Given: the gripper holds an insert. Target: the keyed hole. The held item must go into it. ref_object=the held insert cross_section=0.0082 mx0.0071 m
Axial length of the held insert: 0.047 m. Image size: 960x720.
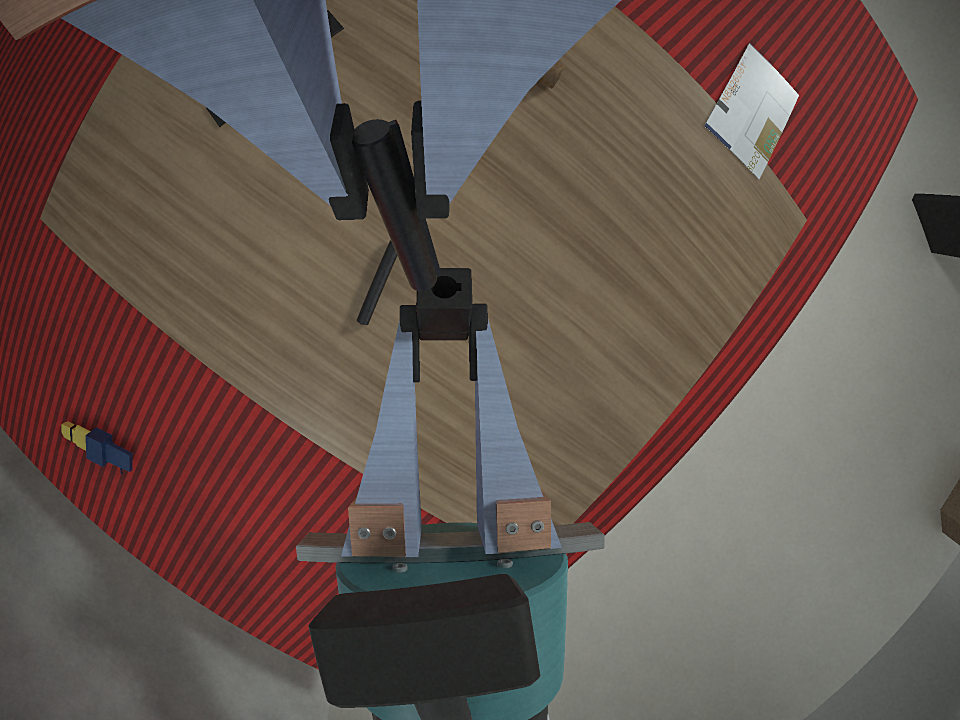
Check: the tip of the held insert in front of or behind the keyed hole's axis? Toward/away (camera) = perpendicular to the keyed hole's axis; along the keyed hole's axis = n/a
In front
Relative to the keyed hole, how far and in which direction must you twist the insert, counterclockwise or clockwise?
Twist it 22° clockwise.
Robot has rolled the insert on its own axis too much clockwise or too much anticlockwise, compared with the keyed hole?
anticlockwise
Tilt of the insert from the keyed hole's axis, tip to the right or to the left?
Right
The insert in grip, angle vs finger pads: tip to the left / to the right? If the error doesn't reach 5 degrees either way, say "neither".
Right
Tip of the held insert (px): x=423, y=279
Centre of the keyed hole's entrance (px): x=444, y=286
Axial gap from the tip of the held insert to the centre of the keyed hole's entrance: 22 mm
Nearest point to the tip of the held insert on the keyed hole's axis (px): x=445, y=243
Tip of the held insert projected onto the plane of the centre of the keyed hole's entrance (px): x=425, y=320
